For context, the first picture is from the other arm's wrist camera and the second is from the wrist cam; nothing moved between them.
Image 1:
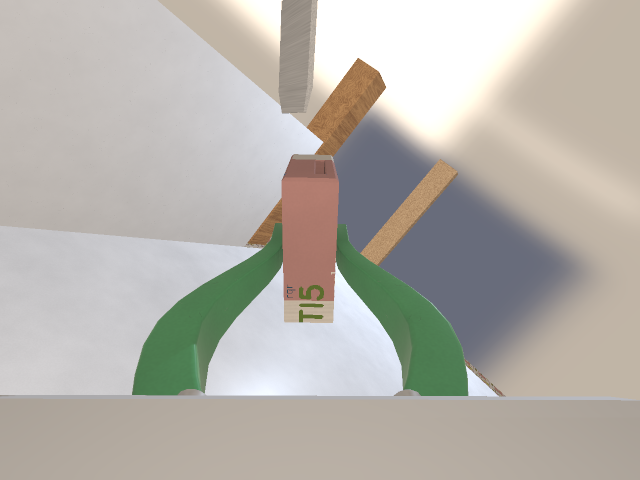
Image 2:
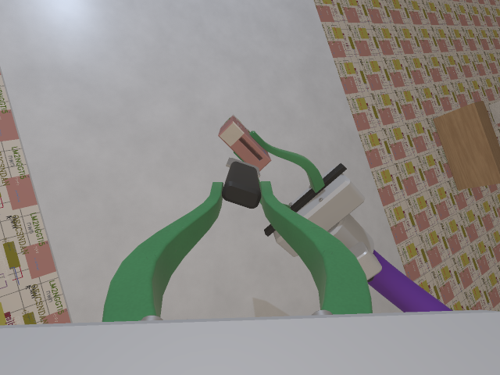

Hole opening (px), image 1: [320, 166]
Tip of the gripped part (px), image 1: [293, 112]
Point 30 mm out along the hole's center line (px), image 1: [321, 83]
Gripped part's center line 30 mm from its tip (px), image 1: [297, 22]
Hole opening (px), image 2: [250, 149]
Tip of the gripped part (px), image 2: [243, 162]
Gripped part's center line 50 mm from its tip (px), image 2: [242, 173]
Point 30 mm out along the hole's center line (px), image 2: [252, 157]
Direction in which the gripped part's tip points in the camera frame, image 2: [-0.03, -0.26, 0.97]
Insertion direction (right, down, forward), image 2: [-0.07, -0.36, 0.93]
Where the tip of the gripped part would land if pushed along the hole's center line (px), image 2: [243, 156]
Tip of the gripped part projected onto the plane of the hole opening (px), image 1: [293, 165]
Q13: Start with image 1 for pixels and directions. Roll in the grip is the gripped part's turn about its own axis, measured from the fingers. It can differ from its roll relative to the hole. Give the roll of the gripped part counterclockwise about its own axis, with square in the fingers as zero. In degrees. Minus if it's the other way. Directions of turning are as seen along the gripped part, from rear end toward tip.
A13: -20
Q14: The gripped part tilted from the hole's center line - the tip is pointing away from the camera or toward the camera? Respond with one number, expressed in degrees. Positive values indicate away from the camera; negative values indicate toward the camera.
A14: -6
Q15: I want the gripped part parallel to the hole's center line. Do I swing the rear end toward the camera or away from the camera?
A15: Toward
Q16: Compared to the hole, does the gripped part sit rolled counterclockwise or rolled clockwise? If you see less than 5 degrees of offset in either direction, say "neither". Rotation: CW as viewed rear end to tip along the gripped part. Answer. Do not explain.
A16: Counterclockwise
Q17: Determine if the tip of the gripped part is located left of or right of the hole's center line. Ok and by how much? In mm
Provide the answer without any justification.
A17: Left, 10.5 mm
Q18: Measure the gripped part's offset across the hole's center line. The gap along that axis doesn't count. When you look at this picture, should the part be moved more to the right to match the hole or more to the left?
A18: right
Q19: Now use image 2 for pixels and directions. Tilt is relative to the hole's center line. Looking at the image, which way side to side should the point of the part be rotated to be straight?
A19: Left
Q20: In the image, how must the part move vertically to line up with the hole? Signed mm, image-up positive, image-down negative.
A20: +7.3 mm
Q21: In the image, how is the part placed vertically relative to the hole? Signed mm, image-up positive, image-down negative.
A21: -7.3 mm
